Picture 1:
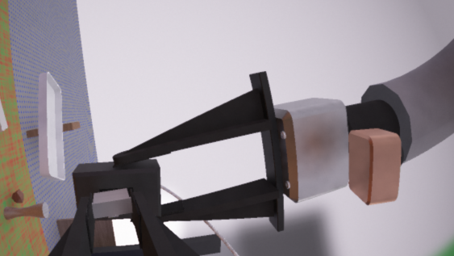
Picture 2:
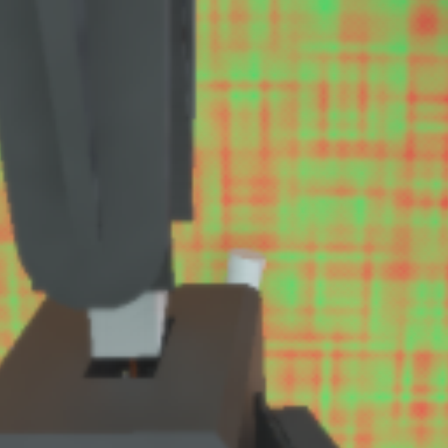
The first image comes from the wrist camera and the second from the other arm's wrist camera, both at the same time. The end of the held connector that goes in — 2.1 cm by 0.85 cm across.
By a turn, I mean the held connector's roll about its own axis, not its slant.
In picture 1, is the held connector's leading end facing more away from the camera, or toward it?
away
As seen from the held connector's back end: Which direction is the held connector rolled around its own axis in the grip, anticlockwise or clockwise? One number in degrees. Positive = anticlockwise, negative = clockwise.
3.9
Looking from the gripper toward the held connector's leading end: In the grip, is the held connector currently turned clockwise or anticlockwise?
anticlockwise
